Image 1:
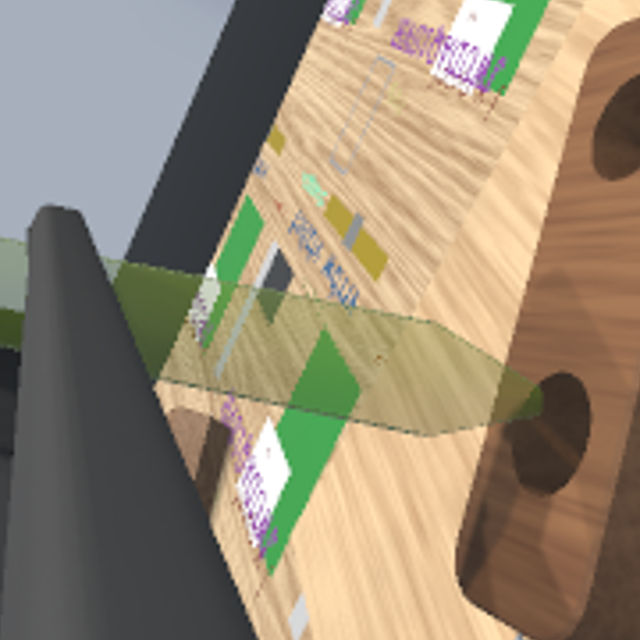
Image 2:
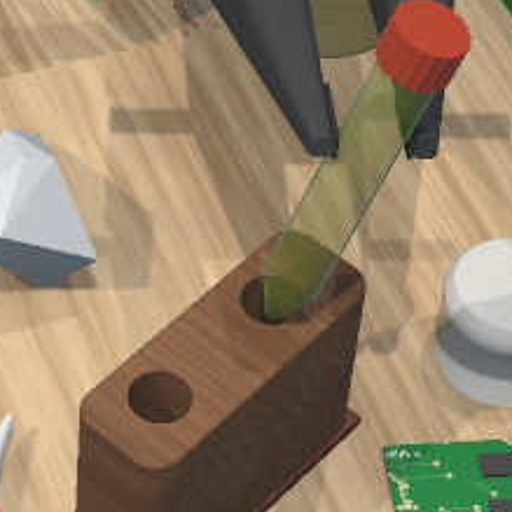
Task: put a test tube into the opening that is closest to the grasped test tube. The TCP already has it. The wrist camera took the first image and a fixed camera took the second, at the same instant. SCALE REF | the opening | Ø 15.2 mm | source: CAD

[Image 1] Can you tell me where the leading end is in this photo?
[537, 400]

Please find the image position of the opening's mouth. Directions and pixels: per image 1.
[550, 433]

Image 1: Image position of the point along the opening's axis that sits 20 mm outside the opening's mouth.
[393, 369]

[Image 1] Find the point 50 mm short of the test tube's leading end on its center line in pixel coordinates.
[134, 318]

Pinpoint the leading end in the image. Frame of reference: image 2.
[273, 313]

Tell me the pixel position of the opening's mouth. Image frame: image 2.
[271, 300]

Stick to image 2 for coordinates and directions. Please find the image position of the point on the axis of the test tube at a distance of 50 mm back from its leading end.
[348, 178]

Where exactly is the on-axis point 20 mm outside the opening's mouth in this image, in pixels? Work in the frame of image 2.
[278, 245]

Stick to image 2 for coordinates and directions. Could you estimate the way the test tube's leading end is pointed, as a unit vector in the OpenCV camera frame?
[-0.28, 0.69, 0.67]

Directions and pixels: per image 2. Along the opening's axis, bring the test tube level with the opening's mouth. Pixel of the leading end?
[272, 315]

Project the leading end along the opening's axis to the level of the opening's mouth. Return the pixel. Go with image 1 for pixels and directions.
[542, 402]

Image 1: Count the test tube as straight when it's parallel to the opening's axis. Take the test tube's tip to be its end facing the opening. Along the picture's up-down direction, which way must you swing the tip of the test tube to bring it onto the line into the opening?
Downward

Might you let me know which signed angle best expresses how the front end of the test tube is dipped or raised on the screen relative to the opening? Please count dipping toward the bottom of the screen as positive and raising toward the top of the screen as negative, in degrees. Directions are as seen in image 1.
-11°

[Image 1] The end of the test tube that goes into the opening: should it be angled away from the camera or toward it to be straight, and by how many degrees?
Away from the camera, 10°

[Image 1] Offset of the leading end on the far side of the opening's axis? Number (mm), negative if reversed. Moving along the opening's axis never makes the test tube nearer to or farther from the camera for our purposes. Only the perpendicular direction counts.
+3.5

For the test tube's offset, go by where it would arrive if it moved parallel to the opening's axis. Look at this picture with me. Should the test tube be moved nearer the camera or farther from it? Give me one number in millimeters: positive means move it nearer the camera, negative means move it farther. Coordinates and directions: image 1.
+3.5 mm

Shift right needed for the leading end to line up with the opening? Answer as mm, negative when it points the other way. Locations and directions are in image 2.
-0.7

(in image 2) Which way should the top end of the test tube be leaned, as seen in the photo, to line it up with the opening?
Left

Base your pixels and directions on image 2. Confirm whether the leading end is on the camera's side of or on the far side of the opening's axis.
Camera's side
